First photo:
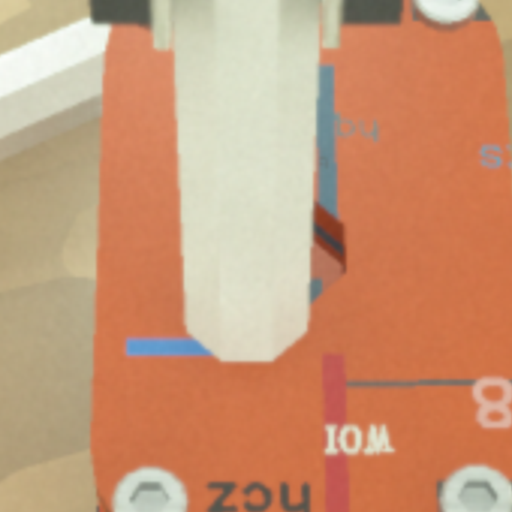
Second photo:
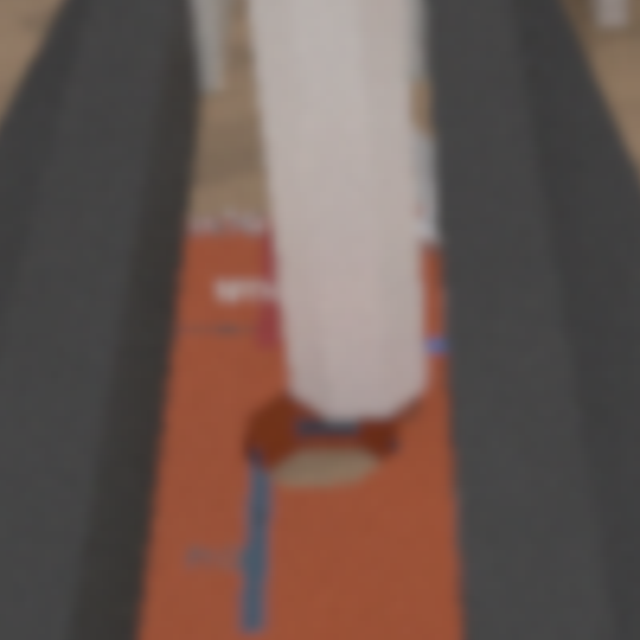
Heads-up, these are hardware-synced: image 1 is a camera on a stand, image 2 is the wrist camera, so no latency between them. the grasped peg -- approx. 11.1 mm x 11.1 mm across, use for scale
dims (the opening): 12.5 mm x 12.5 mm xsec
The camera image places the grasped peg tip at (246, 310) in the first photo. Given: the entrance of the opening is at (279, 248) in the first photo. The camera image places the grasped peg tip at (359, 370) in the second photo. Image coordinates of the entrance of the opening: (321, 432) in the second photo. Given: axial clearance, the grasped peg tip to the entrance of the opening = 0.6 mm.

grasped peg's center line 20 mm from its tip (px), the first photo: (246, 176)
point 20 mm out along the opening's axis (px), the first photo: (281, 127)
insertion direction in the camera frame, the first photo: [-0.01, 0.49, 0.87]
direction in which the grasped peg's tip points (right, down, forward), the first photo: [-0.01, 0.56, 0.83]
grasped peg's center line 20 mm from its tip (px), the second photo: (343, 182)
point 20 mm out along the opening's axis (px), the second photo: (303, 229)
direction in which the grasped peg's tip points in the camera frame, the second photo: [0.03, 0.82, 0.58]
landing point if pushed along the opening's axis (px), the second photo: (359, 376)
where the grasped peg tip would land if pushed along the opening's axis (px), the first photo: (246, 313)
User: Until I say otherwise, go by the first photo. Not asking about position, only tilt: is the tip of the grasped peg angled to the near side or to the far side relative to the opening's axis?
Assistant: near side
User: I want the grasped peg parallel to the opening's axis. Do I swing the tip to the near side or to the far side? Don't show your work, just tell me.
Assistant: far side
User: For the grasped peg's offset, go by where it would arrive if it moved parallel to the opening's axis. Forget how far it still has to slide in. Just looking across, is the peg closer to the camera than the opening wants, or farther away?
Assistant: closer
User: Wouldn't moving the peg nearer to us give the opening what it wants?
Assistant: No
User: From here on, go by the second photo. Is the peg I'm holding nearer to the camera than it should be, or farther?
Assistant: It's farther than it should be.
